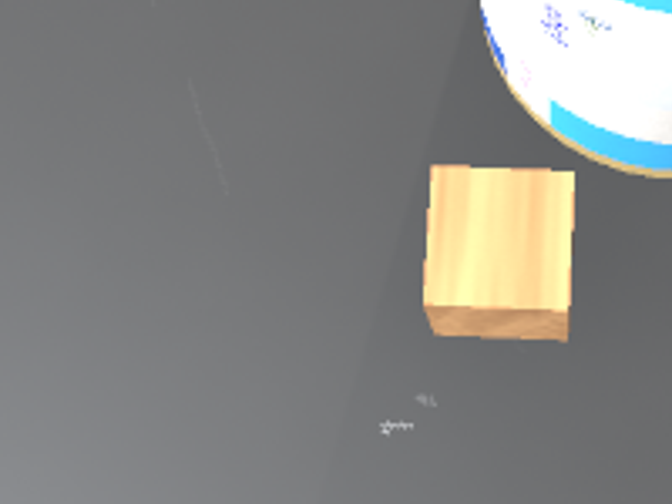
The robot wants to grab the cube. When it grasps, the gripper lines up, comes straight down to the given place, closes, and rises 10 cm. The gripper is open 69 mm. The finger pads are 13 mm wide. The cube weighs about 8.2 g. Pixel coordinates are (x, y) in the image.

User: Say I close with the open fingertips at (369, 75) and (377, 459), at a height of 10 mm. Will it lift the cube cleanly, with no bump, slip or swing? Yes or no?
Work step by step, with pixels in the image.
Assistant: Way in: clear.
Between the pads: nothing. They close 3 mm to the side of it.
Answer: No
